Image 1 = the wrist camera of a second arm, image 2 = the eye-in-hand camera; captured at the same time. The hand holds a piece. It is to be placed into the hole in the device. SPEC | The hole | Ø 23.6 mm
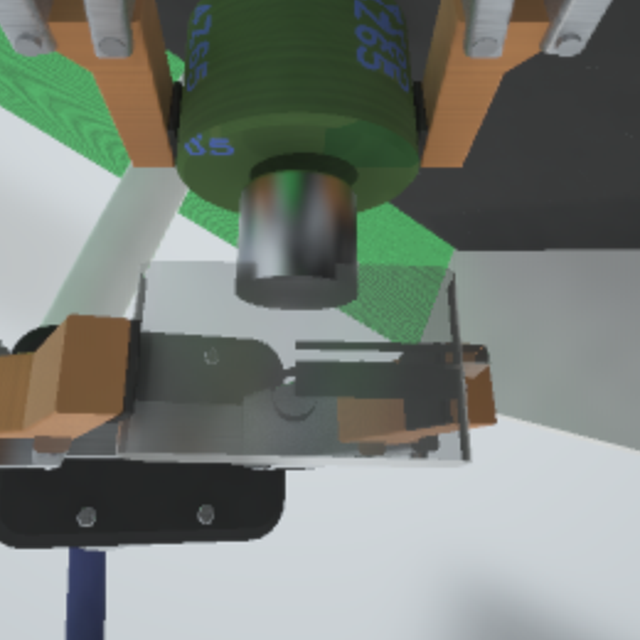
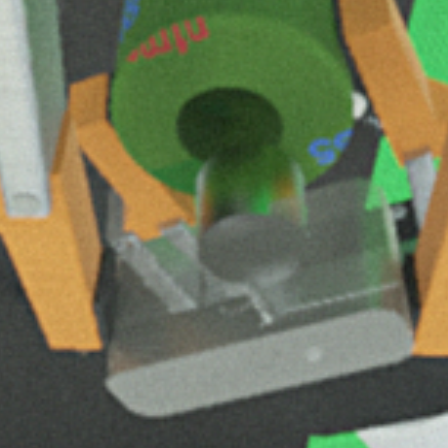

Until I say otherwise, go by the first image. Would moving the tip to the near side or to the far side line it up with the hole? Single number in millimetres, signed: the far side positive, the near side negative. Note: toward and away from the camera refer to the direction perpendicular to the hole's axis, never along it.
8.9

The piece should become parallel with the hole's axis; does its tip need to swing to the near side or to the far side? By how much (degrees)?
Near side, 0.8 deg

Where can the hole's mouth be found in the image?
(303, 176)

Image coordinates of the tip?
(298, 193)

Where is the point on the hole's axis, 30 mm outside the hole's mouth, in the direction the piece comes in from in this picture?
(304, 315)

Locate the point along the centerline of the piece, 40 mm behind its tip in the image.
(294, 405)

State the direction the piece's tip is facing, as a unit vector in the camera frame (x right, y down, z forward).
[0.02, -0.88, 0.48]

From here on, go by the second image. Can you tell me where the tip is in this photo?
(250, 180)

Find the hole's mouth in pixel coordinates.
(229, 129)

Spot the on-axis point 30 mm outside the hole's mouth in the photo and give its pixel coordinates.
(227, 232)

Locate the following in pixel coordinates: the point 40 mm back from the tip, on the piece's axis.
(255, 328)

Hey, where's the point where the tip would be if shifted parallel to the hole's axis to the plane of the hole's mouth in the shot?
(250, 155)

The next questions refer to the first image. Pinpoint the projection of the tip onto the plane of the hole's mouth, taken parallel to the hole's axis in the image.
(298, 158)

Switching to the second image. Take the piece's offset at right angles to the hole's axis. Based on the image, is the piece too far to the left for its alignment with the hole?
No

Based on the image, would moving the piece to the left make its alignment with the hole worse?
No
